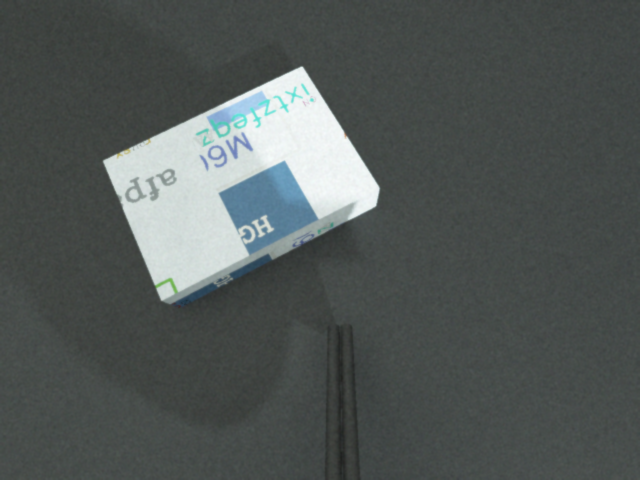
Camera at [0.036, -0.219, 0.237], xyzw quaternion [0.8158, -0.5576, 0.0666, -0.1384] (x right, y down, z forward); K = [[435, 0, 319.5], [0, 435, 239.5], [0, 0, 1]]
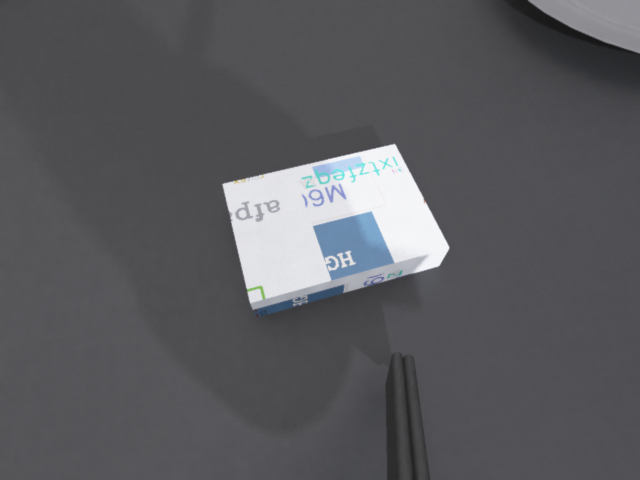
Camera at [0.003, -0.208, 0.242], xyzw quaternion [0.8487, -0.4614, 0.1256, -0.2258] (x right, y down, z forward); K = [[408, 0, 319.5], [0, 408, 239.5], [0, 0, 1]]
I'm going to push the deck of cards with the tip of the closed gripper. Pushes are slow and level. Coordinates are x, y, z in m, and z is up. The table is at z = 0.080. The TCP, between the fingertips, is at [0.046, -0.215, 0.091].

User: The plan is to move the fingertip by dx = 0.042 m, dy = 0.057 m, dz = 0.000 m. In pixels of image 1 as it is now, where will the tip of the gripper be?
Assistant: [236, 175]

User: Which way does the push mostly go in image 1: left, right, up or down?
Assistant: up

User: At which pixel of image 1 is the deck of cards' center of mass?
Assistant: [242, 183]

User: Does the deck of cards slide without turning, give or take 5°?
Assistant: Yes.
